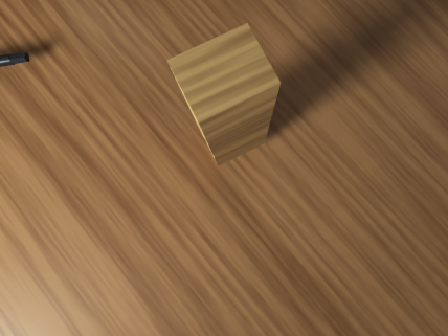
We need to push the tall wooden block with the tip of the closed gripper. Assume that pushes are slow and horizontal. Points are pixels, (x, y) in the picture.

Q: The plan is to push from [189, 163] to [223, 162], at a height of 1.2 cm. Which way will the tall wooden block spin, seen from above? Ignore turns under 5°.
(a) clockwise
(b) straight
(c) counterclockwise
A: c
